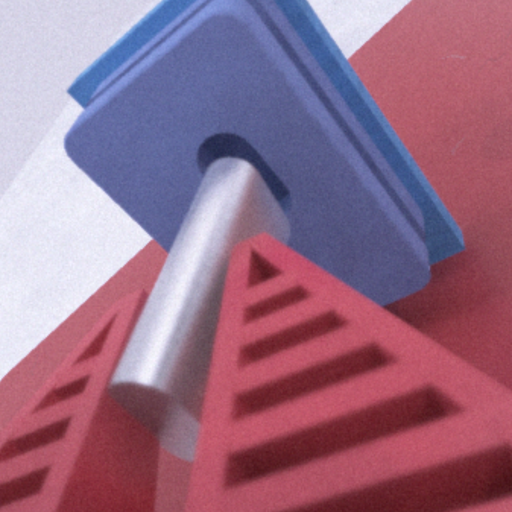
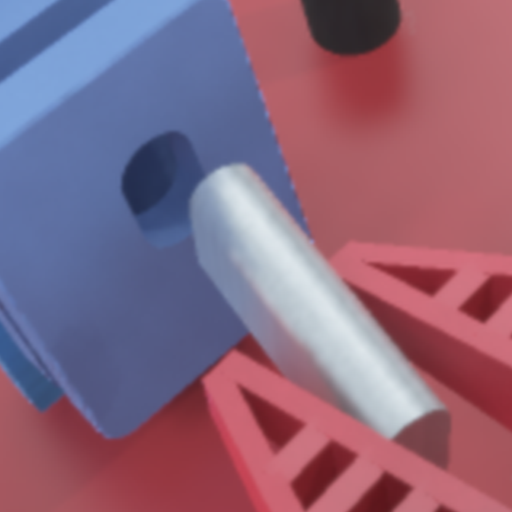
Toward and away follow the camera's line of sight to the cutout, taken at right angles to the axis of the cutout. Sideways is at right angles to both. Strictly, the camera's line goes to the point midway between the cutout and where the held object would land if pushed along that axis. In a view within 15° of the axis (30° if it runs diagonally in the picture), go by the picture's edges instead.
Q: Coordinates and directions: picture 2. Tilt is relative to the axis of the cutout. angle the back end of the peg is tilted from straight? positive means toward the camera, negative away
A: +2°
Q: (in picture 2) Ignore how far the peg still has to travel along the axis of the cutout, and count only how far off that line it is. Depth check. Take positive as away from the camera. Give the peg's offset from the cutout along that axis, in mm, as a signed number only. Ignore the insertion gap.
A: +1
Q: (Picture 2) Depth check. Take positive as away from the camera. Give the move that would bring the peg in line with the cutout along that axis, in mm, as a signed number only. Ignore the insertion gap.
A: -1
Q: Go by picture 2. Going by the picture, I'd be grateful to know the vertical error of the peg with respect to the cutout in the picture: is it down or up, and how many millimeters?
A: Up, 2 mm
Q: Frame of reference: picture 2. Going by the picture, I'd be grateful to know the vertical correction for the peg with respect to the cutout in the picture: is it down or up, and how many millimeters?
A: Down, 2 mm
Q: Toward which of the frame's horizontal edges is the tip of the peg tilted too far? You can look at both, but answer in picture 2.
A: Toward the top edge
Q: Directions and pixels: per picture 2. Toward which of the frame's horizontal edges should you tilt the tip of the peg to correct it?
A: Toward the bottom edge
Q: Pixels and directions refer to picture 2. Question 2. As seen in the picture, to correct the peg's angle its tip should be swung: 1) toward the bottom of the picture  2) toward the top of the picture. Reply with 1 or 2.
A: 1
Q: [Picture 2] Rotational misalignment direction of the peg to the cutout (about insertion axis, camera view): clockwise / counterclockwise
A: clockwise
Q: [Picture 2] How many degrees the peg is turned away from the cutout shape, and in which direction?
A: 9° clockwise
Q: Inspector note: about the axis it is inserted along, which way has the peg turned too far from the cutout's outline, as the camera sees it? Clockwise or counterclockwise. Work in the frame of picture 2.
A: clockwise
